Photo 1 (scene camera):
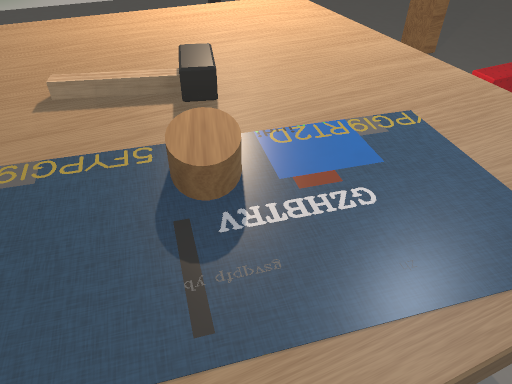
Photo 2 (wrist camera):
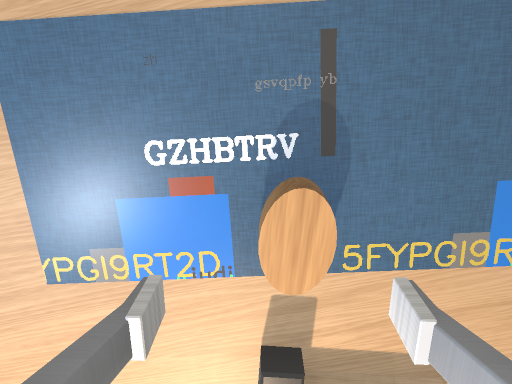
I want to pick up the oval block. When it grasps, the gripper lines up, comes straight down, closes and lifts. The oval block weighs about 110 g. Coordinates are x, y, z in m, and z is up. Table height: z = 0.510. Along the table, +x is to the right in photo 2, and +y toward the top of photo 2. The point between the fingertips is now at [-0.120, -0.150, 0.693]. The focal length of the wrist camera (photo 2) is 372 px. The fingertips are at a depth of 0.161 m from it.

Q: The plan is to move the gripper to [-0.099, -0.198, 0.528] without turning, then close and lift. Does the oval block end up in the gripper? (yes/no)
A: yes
